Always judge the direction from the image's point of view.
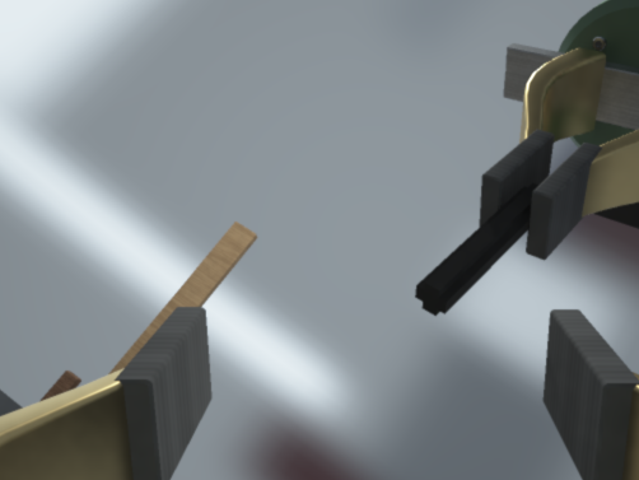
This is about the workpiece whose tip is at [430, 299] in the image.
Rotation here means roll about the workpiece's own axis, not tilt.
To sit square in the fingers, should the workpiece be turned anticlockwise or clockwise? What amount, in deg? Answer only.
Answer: Anticlockwise, 6°
